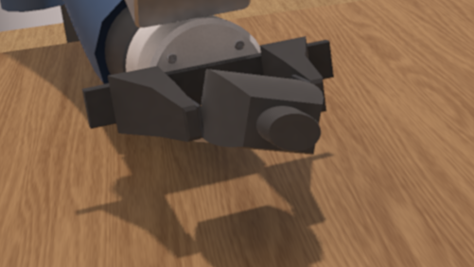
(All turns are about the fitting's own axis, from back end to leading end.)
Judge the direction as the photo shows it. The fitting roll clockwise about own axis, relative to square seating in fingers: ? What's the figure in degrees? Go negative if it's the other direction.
17.8
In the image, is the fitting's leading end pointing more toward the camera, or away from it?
toward
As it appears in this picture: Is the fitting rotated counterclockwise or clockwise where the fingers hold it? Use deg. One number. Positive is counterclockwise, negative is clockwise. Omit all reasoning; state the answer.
-17.8
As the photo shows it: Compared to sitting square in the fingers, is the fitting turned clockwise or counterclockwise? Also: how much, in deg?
17.8 degrees clockwise
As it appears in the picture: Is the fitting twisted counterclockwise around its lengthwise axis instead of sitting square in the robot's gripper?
no
